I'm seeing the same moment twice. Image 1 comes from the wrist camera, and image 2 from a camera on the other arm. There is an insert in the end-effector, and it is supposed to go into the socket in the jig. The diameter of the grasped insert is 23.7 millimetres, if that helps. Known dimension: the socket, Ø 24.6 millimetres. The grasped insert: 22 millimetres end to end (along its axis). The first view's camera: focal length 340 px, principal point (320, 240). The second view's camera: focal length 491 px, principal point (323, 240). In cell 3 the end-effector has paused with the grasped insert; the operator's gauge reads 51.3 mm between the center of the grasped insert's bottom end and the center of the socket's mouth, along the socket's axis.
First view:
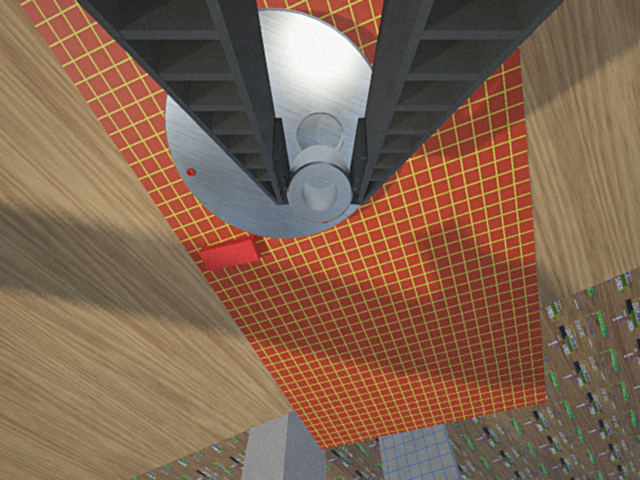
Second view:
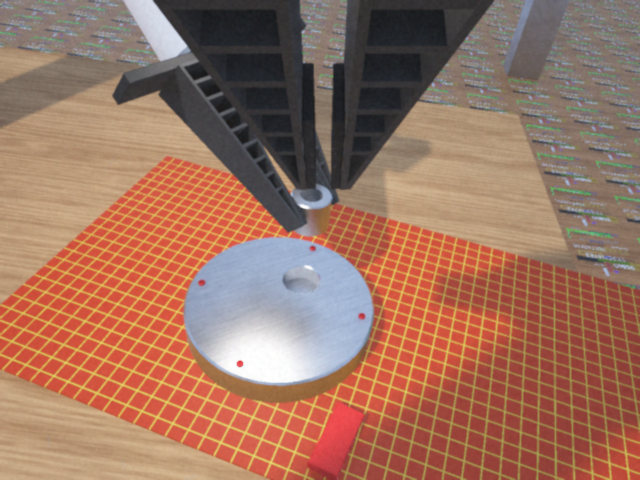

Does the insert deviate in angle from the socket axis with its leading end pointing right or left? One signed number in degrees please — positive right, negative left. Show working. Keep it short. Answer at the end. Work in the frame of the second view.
Leading end at (309, 223)
20 mm back along its center line: (311, 197)
If it were straight, that would be at (311, 196)
The difference has a component of 0.2 px right
At about 1.74 px/mm, that's 0.2 / 1.74 = 0.1 mm
Its rear end leans asin(0.1 / 20) = 0° that way
Final answer: 0
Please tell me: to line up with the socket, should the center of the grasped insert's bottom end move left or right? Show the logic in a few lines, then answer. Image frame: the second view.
Leading end at (309, 223), socket at (301, 279)
Gap along the axis ≈ 51.3 mm
Pushed straight in, it lands at (304, 280)
Its miss has a component of 2.9 px right
Scale that way ≈ 1.49 px/mm
Offset = 2.9 / 1.49 = 1.9 mm
Final answer: left
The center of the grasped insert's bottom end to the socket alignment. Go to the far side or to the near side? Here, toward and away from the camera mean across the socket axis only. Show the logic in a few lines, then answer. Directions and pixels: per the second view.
The second view: leading end at (309, 223), socket at (301, 279)
The first view: leading end at (320, 173), socket at (320, 137)
Let g be the gap along the axis, d the offset away from the second view's camera, and s the offset to the right in the second view
s ≈ 2.0 mm
In the second view it looks 33.8 mm out along the axis: 0.68 g + 0.73 d = 33.8
In the first view it looks 14.2 mm out along the axis: 0.23 g - 0.61 d + 0.76 s = 14.2
Solving: g = 51.3 mm, d = -1.5 mm
Final answer: far side
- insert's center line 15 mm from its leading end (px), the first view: (319, 187)
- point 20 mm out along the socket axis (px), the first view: (320, 147)
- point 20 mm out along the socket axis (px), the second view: (303, 258)
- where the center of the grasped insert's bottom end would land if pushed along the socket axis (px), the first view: (320, 142)
